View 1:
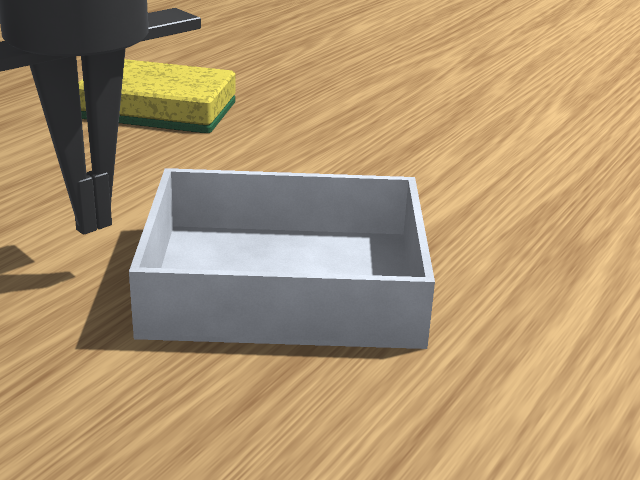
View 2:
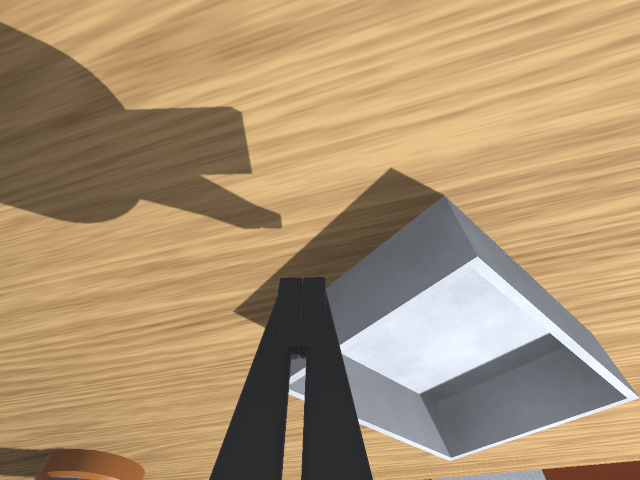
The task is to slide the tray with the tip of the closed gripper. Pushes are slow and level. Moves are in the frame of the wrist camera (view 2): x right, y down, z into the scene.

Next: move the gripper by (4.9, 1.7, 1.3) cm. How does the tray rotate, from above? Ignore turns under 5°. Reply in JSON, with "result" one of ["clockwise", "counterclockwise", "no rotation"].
{"result": "clockwise"}

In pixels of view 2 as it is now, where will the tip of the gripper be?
(418, 319)

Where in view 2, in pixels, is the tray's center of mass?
(444, 347)
